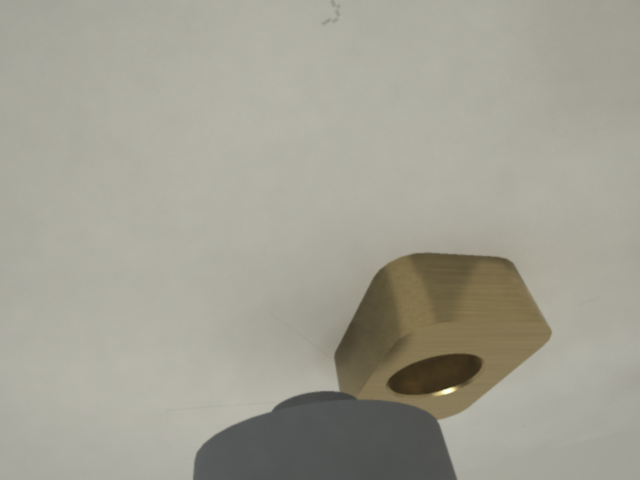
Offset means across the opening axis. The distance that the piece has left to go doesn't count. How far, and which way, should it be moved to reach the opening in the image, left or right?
30.6 mm right
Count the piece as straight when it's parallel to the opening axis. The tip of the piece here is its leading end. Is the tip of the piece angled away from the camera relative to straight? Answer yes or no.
yes
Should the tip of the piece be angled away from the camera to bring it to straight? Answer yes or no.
no
